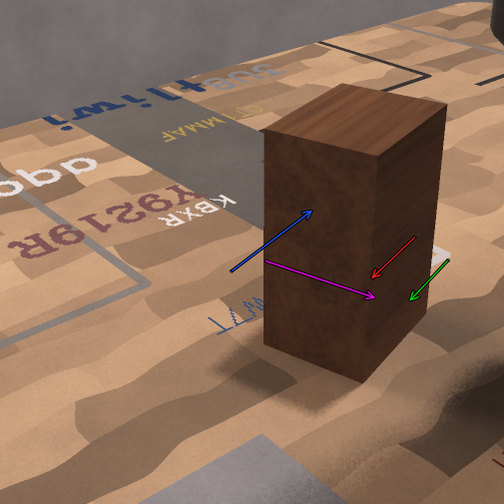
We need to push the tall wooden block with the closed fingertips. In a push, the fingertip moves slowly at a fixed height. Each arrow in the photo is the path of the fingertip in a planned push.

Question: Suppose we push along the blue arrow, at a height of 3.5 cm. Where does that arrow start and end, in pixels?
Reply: From [231, 271] to [311, 211]

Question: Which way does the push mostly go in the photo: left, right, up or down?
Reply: right

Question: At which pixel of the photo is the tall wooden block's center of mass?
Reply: [352, 228]

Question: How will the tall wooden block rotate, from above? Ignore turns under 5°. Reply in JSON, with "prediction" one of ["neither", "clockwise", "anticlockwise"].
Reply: {"prediction": "clockwise"}
